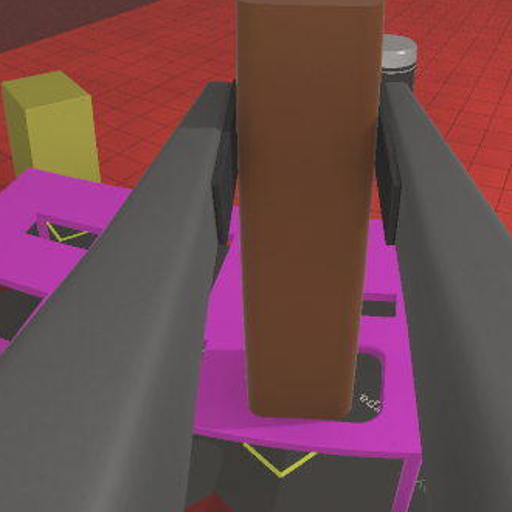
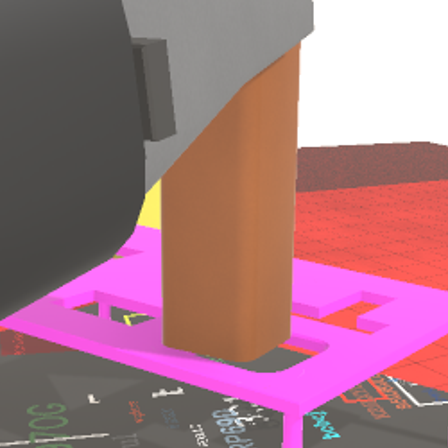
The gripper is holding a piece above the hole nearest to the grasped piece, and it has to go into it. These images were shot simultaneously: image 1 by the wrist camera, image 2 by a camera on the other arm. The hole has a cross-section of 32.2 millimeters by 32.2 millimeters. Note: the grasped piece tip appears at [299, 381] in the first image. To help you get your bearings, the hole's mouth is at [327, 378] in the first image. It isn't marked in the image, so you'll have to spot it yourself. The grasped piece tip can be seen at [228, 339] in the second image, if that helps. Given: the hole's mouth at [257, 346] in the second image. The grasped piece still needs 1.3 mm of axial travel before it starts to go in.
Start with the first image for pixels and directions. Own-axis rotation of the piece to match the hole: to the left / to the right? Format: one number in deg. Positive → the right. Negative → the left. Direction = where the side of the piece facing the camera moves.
-7.9
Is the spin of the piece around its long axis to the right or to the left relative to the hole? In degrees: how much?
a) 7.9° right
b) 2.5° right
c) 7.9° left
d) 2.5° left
a
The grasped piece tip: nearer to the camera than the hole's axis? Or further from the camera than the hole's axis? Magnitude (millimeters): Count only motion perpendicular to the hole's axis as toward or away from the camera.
2.8 mm nearer
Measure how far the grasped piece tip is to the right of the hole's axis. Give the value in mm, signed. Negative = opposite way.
-8.2
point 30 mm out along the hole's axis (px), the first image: [332, 313]
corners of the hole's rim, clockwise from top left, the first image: [283, 337], [384, 346], [379, 422], [264, 411]
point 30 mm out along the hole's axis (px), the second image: [259, 244]
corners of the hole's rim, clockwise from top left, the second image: [176, 348], [247, 321], [335, 344], [269, 375]
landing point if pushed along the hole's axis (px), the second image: [228, 343]
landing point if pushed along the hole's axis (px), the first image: [299, 384]
